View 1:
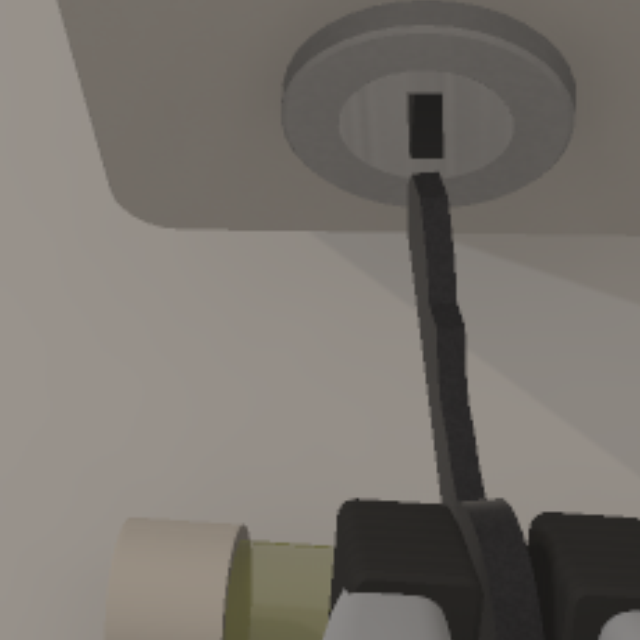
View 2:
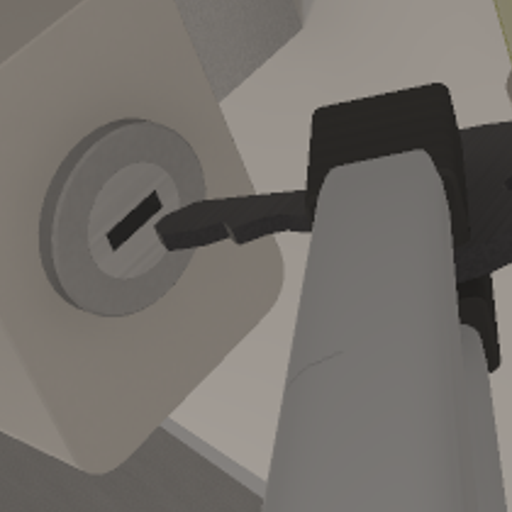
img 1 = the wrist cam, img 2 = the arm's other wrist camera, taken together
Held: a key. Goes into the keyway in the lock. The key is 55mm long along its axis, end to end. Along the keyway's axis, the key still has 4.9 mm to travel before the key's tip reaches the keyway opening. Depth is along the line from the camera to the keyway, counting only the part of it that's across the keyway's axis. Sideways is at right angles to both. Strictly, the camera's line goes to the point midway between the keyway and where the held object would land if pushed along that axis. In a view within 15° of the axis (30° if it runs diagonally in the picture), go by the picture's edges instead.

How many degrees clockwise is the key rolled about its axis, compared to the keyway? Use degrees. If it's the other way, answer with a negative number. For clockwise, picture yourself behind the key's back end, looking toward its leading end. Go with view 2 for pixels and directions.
9
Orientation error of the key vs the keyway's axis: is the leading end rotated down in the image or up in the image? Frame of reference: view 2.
down
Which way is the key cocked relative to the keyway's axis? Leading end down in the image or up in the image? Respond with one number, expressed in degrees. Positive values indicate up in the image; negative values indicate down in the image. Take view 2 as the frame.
-17
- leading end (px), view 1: (423, 178)
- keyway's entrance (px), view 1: (425, 126)
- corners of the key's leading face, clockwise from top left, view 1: (411, 173), (438, 171), (434, 183), (407, 185)
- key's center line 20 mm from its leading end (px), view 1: (454, 425)
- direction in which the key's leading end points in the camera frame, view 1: [-0.09, -0.97, 0.21]
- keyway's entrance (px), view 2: (134, 220)
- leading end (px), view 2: (162, 228)
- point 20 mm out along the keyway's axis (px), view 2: (254, 259)
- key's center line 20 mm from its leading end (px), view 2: (298, 215)
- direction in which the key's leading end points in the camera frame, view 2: [-0.83, 0.16, 0.54]
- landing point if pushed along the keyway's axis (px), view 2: (134, 219)
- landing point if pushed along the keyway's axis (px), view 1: (426, 127)
